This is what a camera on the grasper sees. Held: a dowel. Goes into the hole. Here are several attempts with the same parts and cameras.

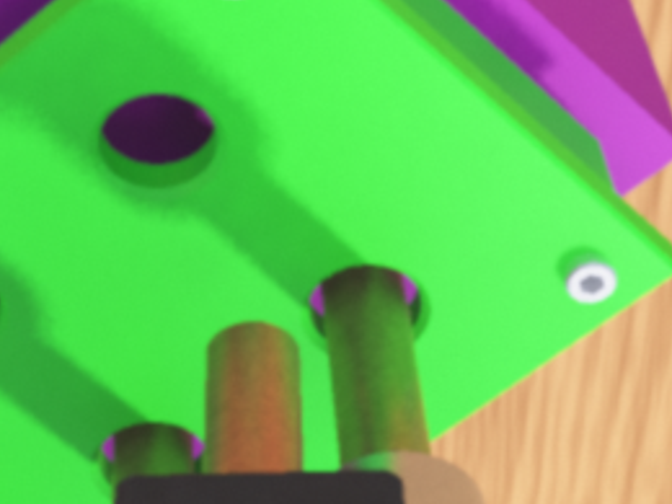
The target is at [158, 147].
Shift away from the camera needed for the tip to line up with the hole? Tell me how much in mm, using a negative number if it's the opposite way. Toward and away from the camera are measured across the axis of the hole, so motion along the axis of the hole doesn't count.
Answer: -9
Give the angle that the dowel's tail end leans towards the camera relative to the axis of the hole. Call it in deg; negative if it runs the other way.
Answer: -4
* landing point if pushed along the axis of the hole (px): [246, 234]

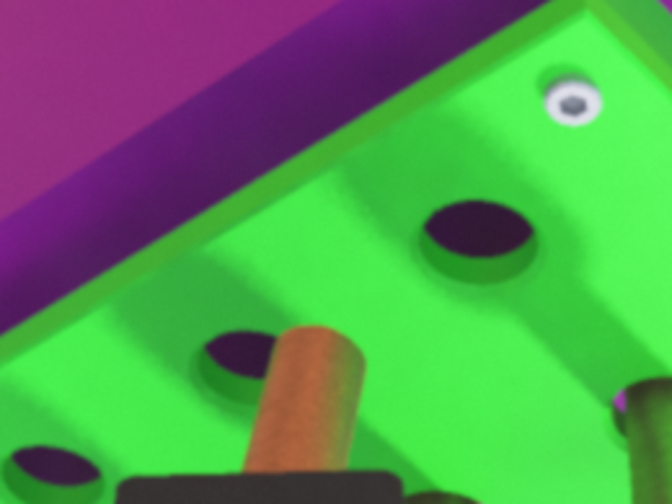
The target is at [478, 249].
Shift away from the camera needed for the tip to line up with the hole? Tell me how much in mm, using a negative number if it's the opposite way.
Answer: 0
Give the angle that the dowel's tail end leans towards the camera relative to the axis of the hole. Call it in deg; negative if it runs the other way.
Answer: 0
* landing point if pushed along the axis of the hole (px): [333, 240]

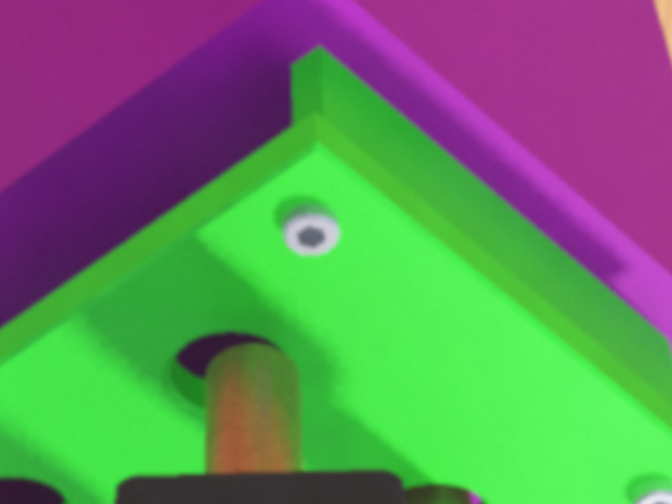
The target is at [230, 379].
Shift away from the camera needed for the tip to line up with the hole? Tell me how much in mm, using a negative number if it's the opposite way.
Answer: 5
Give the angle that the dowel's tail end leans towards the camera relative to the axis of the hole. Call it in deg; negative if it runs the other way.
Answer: 4
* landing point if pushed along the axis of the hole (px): [252, 336]

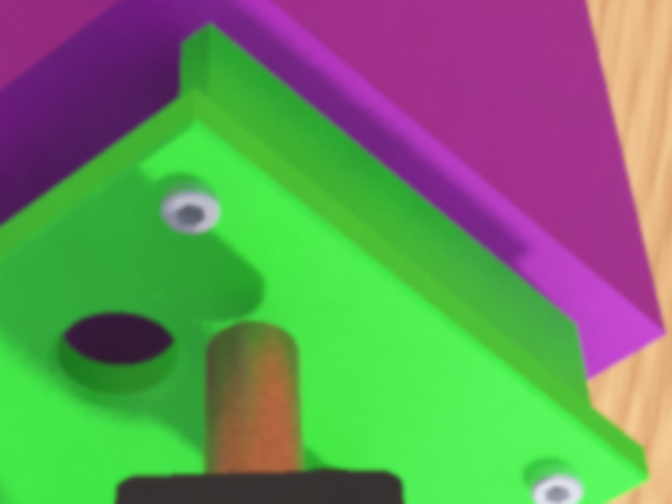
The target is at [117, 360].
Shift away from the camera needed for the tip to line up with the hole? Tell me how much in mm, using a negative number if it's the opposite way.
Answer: 5
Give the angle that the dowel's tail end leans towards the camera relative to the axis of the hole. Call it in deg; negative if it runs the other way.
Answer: 0
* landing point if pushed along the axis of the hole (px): [252, 317]

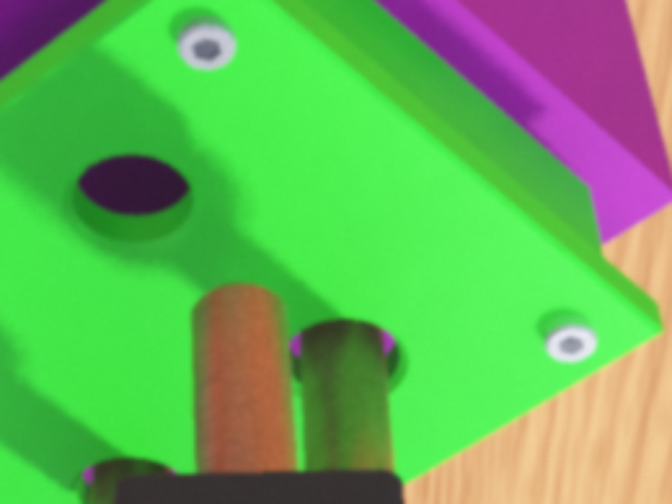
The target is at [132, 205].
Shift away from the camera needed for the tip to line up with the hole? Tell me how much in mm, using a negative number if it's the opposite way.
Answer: -1
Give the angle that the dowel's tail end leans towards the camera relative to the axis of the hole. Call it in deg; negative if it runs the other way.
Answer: -6
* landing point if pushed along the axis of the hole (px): [237, 213]

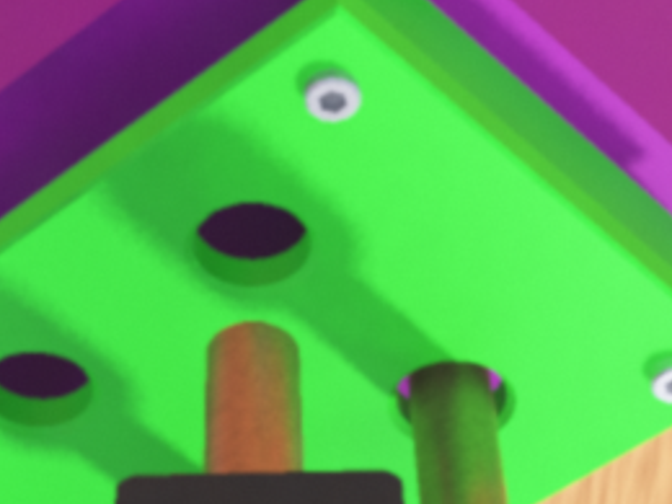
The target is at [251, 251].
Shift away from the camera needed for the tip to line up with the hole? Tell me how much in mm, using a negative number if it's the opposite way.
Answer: 0
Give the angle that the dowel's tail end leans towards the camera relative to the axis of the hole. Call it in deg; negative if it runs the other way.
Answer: 0
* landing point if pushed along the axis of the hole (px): [251, 251]

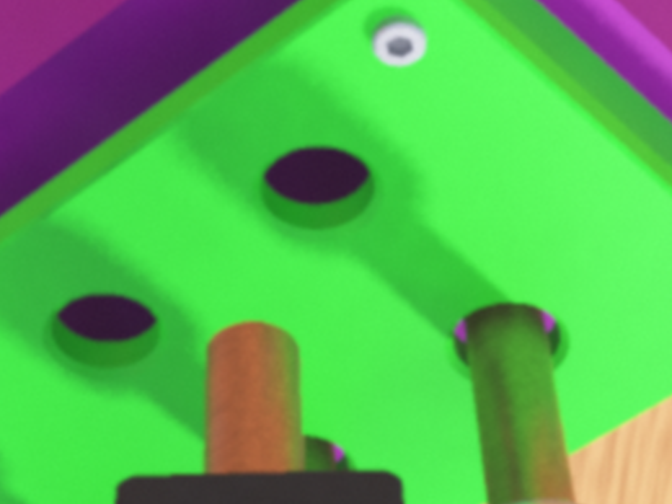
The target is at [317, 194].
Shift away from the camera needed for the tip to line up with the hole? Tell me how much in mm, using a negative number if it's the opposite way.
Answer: 0
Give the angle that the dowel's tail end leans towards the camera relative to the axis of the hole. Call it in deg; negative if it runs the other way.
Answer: 0
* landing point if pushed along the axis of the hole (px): [251, 194]

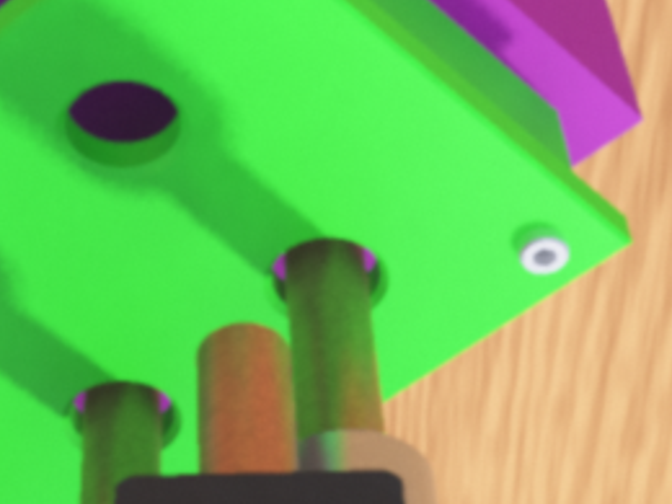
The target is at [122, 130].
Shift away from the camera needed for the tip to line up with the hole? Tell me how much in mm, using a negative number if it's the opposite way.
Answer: -6
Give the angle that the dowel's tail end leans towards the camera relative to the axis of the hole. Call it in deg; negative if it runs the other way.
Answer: 0
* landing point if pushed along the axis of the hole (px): [235, 186]
